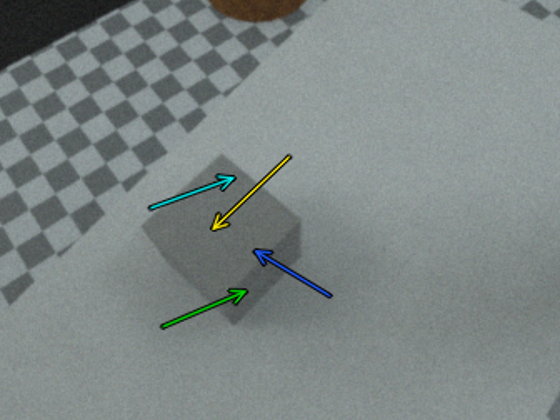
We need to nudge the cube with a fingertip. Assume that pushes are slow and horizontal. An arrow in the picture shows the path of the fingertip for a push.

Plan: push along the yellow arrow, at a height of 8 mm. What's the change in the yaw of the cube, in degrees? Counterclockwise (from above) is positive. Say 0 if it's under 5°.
61
